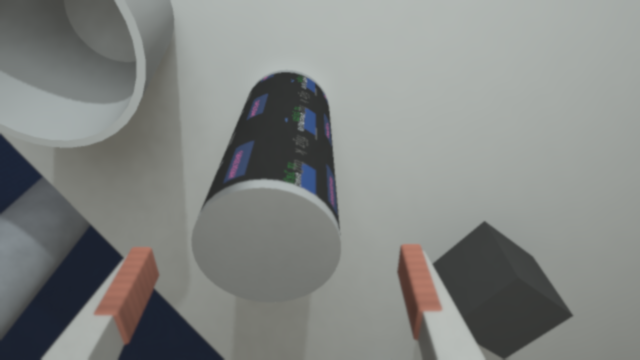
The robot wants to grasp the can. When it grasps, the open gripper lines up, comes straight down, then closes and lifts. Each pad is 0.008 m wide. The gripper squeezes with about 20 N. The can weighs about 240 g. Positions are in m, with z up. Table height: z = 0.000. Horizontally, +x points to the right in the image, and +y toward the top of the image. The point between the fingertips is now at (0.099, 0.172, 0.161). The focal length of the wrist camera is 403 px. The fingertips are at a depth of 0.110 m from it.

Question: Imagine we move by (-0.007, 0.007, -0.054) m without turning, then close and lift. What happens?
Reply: It slips out as the fingers close.

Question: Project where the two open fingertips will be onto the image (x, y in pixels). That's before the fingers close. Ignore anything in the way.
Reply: (182, 148) and (356, 146)

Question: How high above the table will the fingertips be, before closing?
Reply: 0.107 m

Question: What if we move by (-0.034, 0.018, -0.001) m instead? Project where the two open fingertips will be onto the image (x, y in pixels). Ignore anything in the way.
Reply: (6, 205) and (269, 203)
